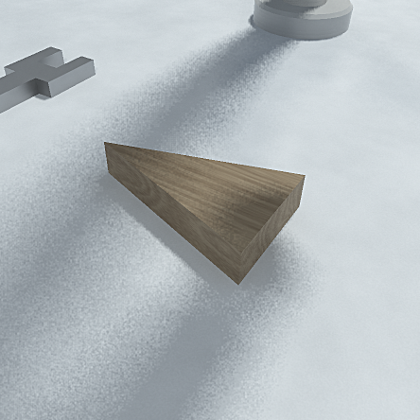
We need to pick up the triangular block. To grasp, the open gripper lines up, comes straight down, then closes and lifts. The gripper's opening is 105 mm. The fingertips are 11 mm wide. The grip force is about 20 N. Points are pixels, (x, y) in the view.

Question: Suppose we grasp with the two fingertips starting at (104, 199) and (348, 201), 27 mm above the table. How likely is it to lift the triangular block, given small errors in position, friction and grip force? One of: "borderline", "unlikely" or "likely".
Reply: unlikely
